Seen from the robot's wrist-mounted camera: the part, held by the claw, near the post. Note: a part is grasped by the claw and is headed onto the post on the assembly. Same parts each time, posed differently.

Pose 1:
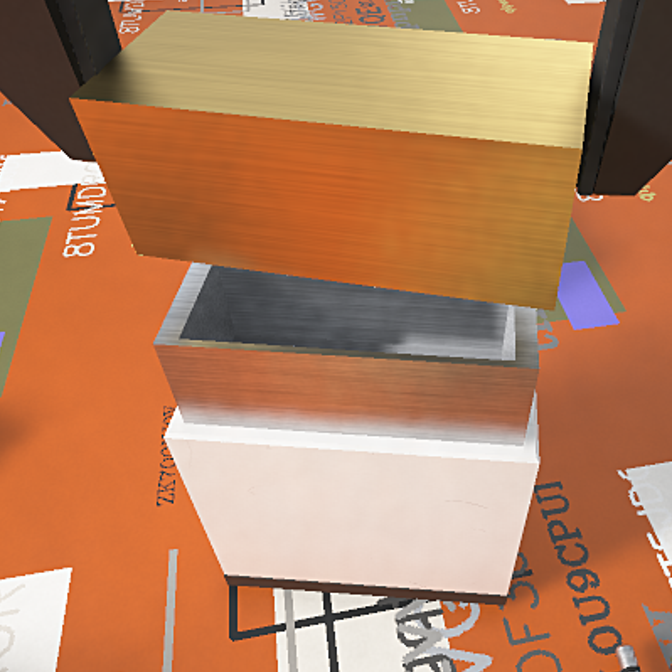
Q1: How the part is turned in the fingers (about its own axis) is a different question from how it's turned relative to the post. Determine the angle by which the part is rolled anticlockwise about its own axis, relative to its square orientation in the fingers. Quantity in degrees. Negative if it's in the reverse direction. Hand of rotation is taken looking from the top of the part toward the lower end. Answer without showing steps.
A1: -8
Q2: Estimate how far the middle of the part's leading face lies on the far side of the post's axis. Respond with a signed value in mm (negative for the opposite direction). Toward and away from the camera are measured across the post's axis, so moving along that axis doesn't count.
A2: 6
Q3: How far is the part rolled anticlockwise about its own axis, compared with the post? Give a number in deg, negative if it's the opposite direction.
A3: -8
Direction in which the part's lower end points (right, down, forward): [0.01, 0.67, 0.74]

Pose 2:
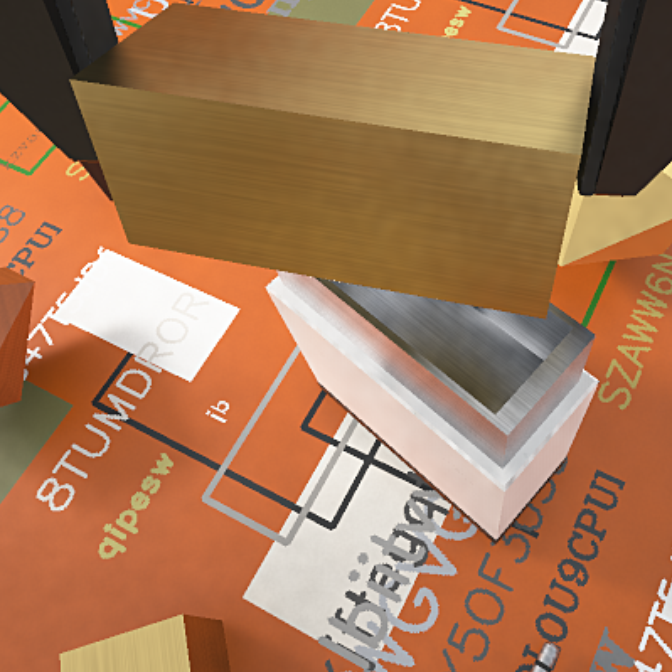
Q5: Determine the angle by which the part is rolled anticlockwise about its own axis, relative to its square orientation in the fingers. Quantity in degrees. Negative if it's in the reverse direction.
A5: -9
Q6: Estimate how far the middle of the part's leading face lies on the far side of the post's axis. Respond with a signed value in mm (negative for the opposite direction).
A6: 4
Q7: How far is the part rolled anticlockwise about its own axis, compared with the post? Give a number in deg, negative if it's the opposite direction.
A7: 29
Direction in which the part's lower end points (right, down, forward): [-0.03, 0.70, 0.72]

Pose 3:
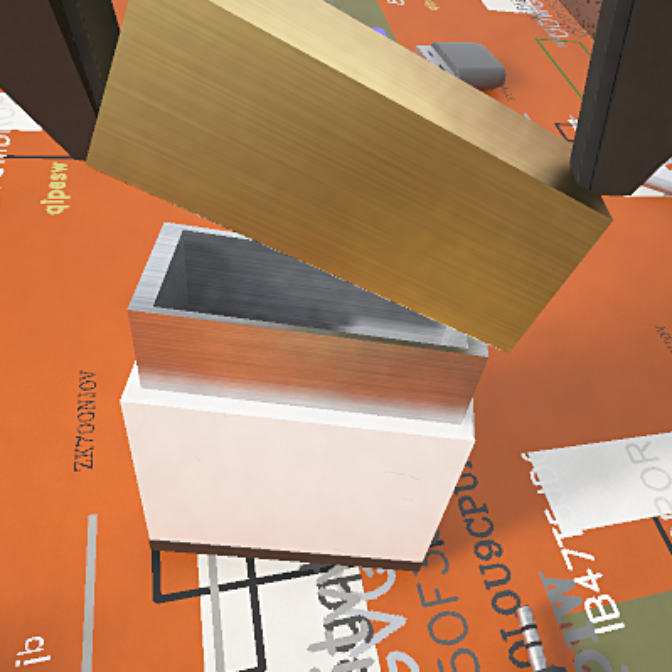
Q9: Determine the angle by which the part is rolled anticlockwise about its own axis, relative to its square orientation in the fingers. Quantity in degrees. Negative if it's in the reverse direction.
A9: 5
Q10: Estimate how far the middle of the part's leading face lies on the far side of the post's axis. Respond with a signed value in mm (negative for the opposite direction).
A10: -3
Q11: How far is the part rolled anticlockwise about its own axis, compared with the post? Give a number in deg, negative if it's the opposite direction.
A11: -3
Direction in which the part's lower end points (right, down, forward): [-0.49, 0.70, 0.52]
